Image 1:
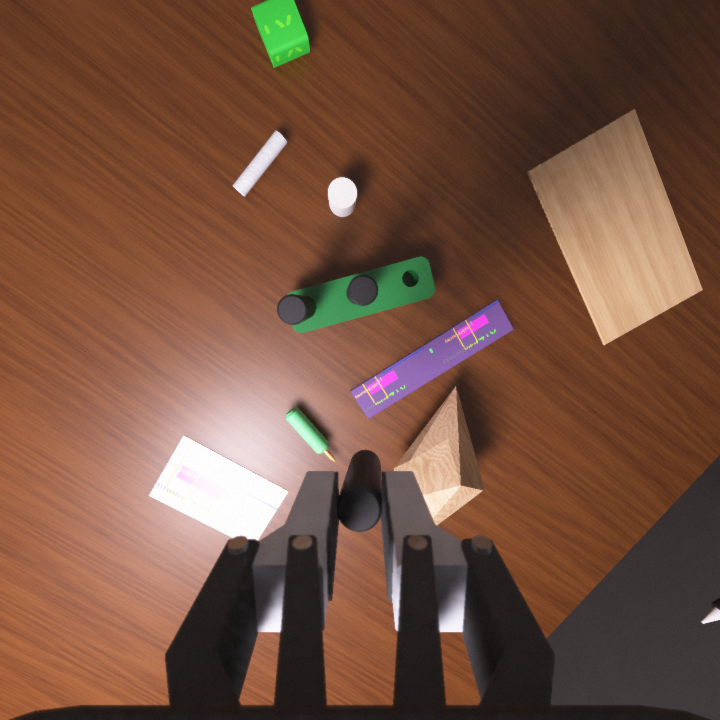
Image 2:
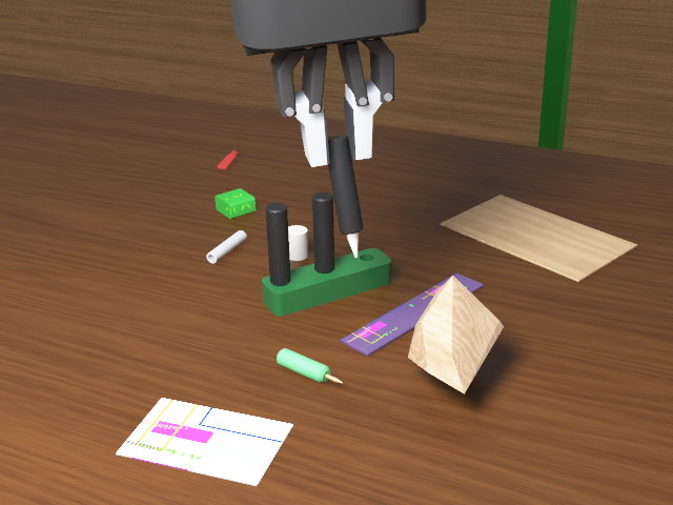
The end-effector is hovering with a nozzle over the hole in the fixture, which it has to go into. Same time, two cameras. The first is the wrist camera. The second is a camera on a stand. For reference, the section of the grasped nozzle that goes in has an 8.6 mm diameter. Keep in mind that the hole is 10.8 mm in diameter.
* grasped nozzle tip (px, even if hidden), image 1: (366, 457)
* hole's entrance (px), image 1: (410, 278)
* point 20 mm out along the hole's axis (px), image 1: (417, 276)
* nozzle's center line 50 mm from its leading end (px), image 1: (362, 485)
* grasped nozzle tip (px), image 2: (356, 257)
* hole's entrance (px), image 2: (367, 257)
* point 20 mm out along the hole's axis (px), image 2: (366, 233)
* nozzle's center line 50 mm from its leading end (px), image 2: (342, 177)
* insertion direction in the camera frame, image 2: [0.02, 0.88, 0.47]
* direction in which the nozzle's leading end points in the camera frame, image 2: [0.17, 0.94, 0.28]
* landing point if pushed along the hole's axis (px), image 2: (357, 332)
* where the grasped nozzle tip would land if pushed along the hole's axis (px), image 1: (361, 421)

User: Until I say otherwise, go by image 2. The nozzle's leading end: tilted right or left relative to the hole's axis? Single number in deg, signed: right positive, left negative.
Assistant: +8.7

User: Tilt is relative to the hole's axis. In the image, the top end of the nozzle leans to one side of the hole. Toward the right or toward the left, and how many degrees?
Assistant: Toward the left, 8.7°

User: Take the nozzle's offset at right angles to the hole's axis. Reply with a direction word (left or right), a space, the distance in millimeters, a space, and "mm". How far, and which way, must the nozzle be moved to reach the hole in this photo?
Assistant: right 7 mm

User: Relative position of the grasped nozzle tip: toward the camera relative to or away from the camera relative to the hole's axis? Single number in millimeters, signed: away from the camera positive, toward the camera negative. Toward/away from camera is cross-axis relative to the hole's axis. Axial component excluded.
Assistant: -100

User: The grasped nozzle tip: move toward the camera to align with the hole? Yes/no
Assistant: no

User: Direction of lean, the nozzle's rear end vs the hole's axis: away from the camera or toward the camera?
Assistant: away
